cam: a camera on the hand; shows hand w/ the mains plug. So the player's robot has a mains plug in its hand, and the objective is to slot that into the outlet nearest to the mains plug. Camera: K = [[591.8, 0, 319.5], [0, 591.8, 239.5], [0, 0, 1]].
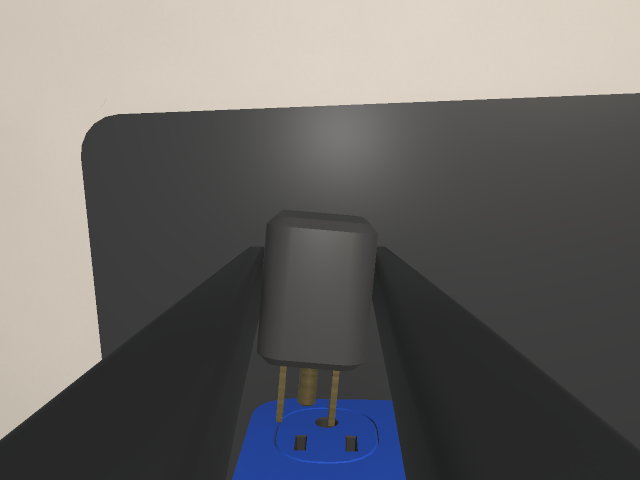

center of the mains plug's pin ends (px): x=305, y=412
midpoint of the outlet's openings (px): x=326, y=432
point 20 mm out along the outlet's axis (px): x=326, y=359
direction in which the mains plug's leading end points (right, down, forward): [-0.09, 0.99, 0.10]
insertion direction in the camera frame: [0.00, 0.99, 0.17]
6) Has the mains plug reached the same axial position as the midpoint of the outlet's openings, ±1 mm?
no
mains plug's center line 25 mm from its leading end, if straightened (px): x=305, y=317
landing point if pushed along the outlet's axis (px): x=305, y=434
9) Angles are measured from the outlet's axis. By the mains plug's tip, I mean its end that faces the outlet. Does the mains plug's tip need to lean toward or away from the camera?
It needs to lean away from the camera.
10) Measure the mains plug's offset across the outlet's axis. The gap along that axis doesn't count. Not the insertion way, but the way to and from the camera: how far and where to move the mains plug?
1 mm farther from the camera
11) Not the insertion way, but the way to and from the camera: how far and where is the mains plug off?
1 mm too close to the camera
